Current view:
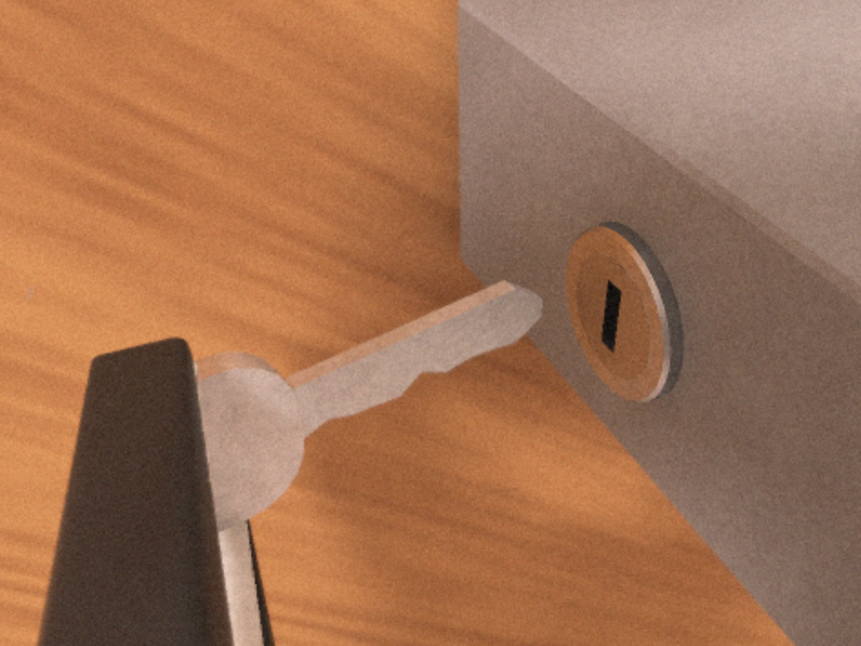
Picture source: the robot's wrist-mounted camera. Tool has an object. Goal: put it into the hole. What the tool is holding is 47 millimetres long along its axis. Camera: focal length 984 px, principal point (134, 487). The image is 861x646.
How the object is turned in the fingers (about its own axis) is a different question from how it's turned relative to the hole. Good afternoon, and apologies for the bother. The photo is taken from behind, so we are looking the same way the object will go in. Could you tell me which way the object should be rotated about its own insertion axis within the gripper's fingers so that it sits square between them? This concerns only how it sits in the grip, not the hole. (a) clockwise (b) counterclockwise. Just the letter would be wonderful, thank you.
a
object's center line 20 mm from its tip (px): (358, 383)
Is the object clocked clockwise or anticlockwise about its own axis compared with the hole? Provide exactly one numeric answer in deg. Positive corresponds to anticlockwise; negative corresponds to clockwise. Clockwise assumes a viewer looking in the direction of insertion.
+2
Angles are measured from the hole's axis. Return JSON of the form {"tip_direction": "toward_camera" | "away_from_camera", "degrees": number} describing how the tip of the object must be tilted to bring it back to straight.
{"tip_direction": "toward_camera", "degrees": 7}
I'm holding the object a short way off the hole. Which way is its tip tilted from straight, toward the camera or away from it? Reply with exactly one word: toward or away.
away
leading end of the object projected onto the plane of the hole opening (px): (607, 279)
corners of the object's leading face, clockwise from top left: (530, 290), (542, 298), (541, 317), (529, 308)
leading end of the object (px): (535, 303)
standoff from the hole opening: 7.5 mm
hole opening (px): (611, 317)
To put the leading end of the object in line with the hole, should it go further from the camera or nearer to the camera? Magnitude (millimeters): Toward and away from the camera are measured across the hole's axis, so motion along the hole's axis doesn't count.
1.6 mm further
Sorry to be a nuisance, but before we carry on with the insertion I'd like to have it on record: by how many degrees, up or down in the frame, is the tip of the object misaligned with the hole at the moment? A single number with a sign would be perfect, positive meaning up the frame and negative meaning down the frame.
+6°
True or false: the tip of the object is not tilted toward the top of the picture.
False
